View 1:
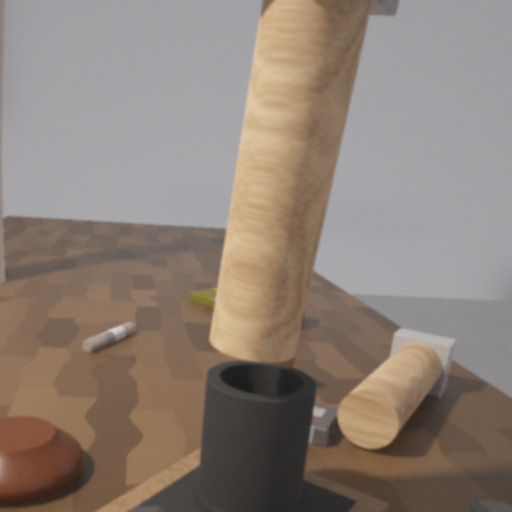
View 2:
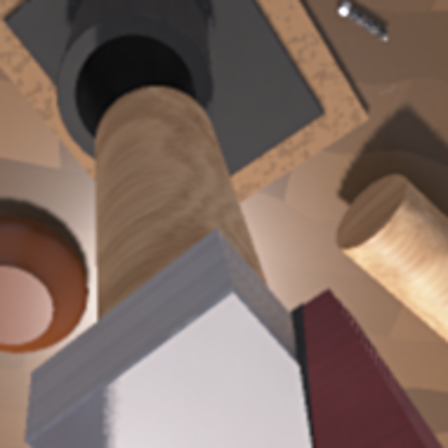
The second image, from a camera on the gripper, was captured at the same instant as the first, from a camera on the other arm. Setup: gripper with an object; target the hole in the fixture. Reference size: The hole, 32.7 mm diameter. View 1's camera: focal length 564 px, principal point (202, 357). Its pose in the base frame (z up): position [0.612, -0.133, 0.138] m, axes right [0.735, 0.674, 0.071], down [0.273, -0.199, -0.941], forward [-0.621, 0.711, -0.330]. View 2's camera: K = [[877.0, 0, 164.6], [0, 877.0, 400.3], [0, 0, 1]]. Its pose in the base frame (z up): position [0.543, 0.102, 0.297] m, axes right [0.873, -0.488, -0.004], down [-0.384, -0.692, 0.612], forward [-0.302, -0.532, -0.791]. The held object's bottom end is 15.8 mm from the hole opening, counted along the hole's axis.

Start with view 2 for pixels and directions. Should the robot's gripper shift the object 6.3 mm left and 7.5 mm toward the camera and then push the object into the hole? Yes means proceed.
No. Swing the object's tail end 4 degrees left and 3 degrees away from the camera, pivoting on its tip. Then make that move, and push it straight in.
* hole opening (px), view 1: (261, 378)
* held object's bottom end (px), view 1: (252, 345)
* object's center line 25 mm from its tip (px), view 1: (264, 278)
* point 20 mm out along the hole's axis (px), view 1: (267, 329)
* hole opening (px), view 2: (134, 97)
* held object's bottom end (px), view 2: (155, 148)
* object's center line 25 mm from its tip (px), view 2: (161, 183)
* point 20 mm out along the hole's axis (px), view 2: (132, 124)
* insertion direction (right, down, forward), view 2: [0.00, -0.61, 0.79]
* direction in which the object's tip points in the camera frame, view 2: [-0.07, -0.57, 0.82]
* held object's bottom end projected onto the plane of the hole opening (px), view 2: (156, 126)
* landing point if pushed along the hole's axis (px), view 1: (248, 385)
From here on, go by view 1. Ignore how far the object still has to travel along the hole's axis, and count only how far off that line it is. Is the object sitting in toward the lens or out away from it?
in
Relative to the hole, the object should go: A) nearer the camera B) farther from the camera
B
